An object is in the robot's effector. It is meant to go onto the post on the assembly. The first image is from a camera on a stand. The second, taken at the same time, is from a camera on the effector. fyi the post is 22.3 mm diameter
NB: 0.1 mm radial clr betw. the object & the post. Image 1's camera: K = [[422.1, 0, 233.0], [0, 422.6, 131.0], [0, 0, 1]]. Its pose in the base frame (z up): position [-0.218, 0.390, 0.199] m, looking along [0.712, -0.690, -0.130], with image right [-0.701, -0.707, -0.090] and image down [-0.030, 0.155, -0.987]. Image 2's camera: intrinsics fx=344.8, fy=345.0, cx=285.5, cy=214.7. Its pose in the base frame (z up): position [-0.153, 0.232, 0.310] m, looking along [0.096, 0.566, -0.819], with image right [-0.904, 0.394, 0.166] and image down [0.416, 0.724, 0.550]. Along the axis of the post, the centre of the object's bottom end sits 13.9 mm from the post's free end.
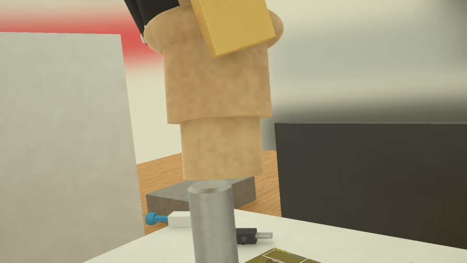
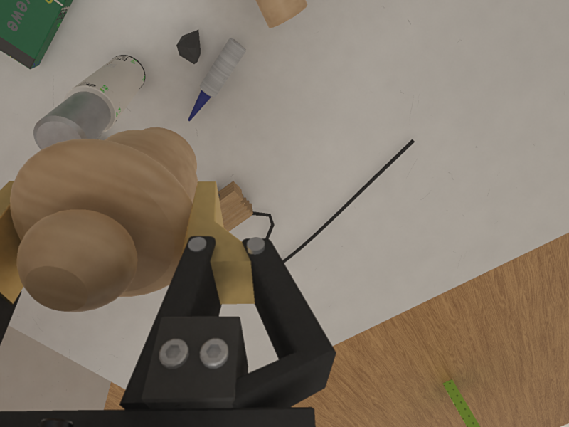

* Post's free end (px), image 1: (209, 183)
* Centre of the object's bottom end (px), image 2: (161, 161)
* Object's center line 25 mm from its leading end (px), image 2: (143, 184)
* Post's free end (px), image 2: (59, 141)
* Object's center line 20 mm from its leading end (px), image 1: (220, 125)
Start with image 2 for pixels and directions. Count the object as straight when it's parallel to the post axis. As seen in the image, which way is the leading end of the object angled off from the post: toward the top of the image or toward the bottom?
bottom
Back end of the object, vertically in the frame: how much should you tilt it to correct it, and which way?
4°, down
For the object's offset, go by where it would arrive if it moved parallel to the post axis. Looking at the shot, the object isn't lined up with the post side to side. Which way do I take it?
Left
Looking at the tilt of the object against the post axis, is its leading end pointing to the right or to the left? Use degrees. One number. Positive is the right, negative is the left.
8
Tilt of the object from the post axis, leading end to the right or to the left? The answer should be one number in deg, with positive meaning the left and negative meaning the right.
-8
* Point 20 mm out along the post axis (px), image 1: (205, 144)
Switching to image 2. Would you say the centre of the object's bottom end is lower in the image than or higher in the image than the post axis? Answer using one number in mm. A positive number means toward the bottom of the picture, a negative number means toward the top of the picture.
7
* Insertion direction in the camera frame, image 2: [-0.17, -0.55, 0.82]
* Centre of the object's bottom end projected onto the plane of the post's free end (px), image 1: (226, 210)
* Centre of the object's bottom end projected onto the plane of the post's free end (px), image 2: (165, 149)
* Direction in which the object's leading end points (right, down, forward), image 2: [-0.02, -0.49, 0.87]
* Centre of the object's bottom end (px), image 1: (223, 176)
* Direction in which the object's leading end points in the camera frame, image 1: [0.07, 1.00, -0.03]
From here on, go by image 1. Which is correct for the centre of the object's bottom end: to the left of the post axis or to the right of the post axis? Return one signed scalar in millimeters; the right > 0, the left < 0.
7
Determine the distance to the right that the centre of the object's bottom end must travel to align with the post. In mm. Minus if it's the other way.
-7
